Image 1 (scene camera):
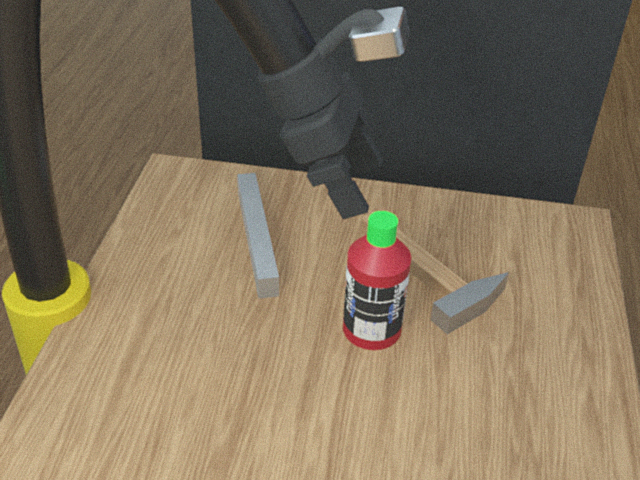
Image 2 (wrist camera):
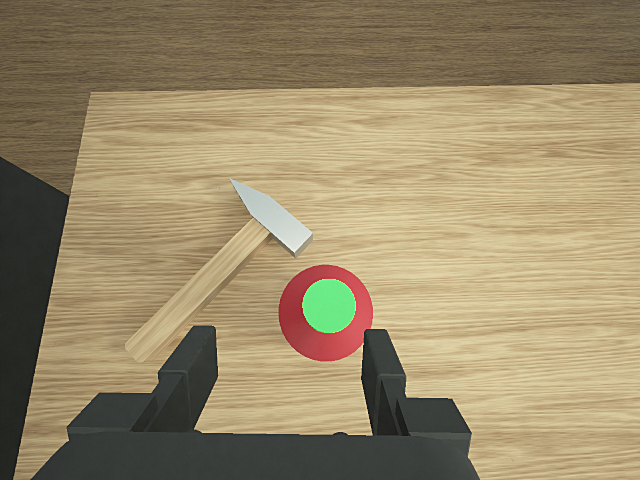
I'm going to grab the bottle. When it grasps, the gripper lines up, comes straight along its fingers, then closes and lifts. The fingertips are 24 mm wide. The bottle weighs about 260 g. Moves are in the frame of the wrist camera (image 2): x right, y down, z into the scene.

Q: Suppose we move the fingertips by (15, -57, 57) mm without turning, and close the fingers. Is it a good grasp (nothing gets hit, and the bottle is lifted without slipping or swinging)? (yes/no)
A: no
